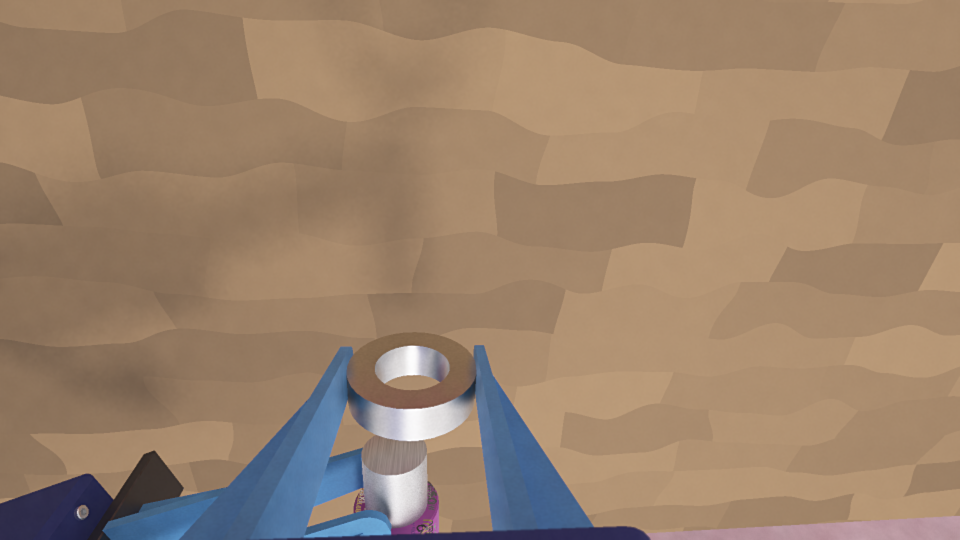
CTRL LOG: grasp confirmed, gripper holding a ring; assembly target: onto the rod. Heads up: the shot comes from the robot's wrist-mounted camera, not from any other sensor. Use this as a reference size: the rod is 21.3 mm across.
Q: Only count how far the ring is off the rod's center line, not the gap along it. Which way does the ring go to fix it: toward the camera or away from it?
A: Toward the camera, 1.5 mm.

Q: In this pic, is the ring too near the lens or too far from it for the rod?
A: Too far

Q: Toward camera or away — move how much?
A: 1.5 mm toward the camera.

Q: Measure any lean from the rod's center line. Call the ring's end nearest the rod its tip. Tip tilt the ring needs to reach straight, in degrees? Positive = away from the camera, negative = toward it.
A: -1.9°

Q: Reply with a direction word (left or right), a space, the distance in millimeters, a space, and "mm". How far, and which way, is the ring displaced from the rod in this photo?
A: right 6.3 mm
